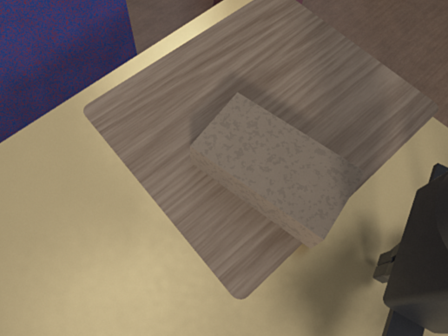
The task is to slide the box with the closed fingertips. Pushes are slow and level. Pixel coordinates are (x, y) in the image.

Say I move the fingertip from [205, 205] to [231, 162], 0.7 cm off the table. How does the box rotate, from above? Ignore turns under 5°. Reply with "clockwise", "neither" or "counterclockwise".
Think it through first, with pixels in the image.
In the image, it goes mostly up.
The center of mass is at [272, 166]. Projected to the push's height, it's at [270, 170].
The push's line passes left of the center of mass.
Pushing up, left of the center of mass, turns it clockwise.
Answer: clockwise
